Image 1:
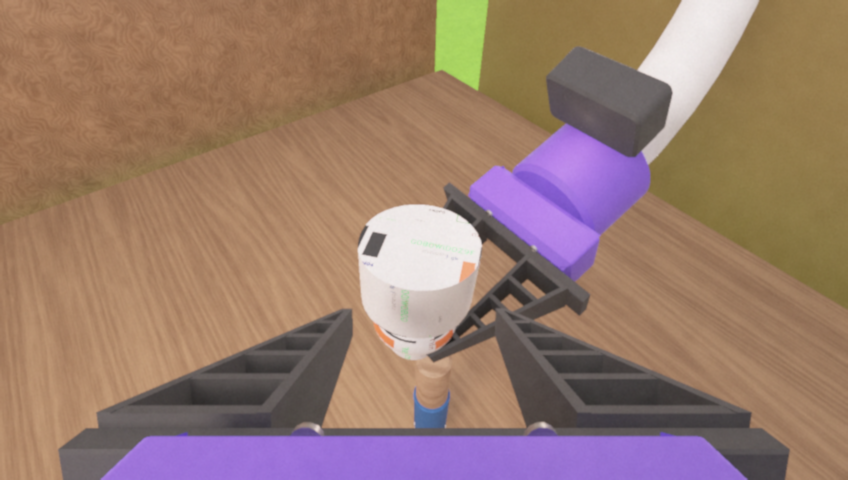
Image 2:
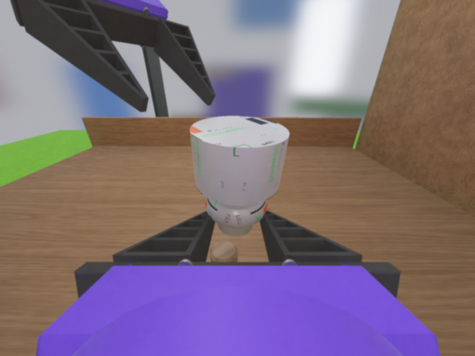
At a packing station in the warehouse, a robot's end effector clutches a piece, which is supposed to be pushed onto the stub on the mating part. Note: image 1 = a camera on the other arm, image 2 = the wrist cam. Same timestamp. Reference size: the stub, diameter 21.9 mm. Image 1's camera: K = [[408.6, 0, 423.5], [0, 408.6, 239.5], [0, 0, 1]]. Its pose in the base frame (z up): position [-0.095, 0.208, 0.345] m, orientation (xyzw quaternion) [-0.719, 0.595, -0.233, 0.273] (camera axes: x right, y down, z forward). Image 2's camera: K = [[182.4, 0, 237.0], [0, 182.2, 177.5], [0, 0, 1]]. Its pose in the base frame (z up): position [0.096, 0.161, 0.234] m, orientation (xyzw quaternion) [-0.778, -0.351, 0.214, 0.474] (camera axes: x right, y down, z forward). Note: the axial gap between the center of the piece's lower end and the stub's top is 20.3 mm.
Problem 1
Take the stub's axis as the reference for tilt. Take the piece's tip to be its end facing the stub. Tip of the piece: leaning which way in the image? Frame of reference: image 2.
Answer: Left

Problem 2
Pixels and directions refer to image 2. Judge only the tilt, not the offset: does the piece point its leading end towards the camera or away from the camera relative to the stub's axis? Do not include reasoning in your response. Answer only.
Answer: Away

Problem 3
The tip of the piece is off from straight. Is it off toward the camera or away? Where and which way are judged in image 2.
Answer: away

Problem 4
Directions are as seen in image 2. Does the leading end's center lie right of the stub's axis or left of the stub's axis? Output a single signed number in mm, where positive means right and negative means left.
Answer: 9.6

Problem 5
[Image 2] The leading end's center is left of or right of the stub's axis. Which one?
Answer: Right

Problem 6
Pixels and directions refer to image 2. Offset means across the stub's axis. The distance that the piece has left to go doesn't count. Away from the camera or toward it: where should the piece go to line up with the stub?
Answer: Toward it
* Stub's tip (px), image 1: x=434, y=358
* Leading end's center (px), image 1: x=413, y=338
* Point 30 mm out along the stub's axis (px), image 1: x=435, y=333
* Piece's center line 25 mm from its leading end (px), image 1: x=415, y=310
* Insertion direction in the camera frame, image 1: [-0.01, 0.67, 0.74]
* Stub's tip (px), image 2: x=223, y=249
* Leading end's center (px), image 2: x=235, y=222
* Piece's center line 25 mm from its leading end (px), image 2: x=236, y=196
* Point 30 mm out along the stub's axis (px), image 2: x=222, y=219
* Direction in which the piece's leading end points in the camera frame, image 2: [-0.04, 0.84, 0.54]
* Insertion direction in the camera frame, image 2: [0.00, 0.89, 0.46]
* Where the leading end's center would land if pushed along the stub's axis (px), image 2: x=235, y=241
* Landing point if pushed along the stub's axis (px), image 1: x=413, y=354

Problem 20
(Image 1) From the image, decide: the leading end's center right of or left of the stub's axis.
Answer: Left

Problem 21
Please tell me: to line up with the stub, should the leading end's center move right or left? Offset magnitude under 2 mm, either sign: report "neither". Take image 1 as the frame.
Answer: Right
